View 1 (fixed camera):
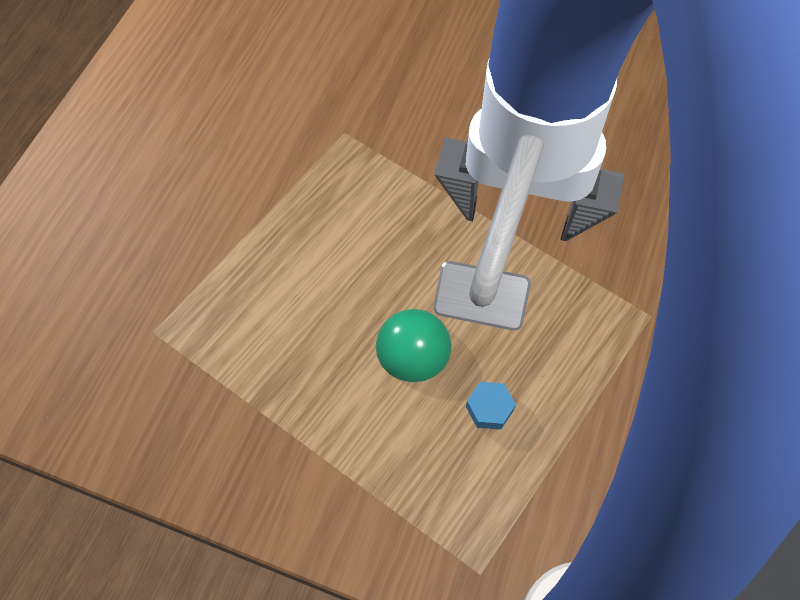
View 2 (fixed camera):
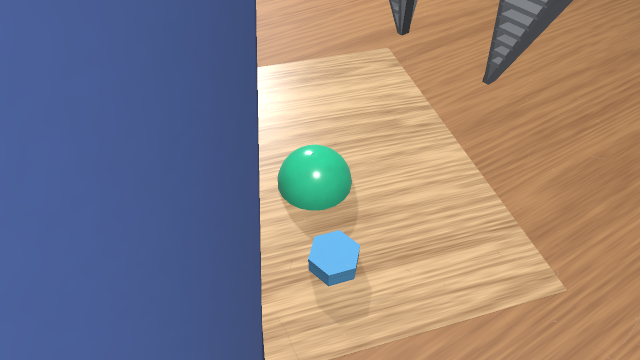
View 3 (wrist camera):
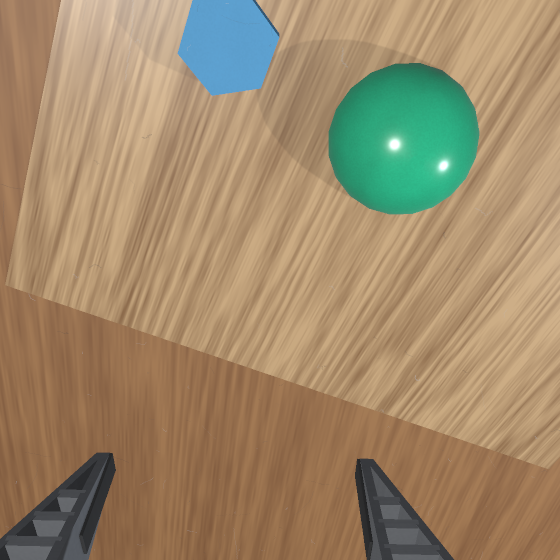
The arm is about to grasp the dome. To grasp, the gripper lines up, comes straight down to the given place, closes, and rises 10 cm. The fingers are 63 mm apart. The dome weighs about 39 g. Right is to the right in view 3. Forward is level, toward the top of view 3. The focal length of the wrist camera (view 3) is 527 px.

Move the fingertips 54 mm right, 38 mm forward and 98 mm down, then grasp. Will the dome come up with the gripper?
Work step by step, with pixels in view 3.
Open fingertips: (311, 192) and (474, 196)
Their height above the table: 34 mm
Way in: clear.
Between the pads: nothing. They close 4 mm short of it.
Answer: No
